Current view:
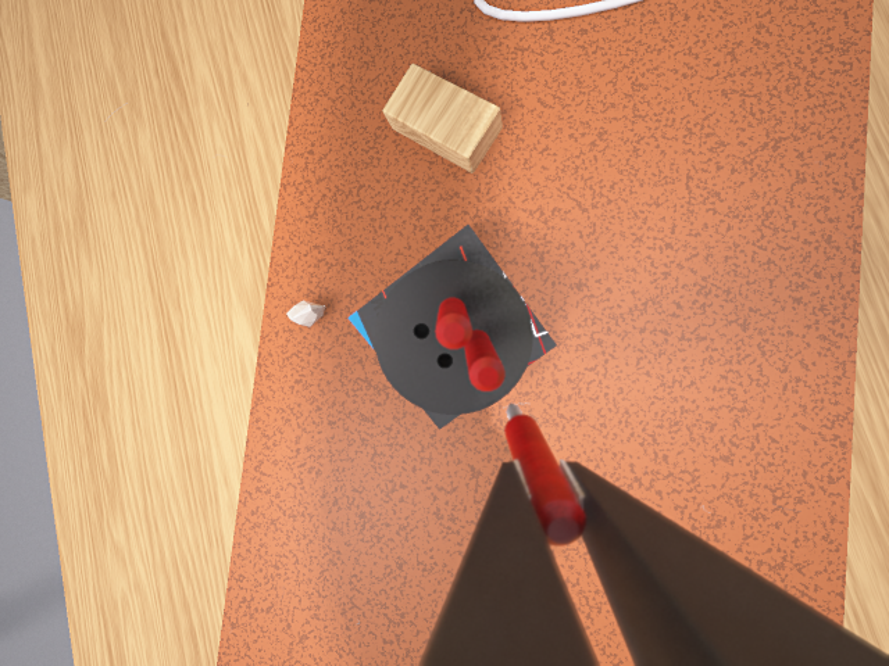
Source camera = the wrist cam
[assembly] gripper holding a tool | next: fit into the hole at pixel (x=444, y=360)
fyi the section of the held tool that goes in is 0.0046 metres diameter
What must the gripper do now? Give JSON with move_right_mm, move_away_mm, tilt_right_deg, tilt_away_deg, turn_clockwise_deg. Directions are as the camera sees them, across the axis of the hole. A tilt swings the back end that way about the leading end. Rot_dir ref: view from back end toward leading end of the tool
{"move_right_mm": -19.6, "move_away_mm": -12.4, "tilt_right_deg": 0, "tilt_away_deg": 0, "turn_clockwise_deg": 0}
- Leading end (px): (510, 403)
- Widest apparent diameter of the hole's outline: 16 px
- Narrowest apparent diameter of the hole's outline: 15 px
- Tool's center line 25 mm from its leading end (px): (524, 437)
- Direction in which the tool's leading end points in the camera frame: [0.00, -0.19, 0.98]
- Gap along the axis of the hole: 24 mm
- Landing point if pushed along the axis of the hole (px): (500, 380)
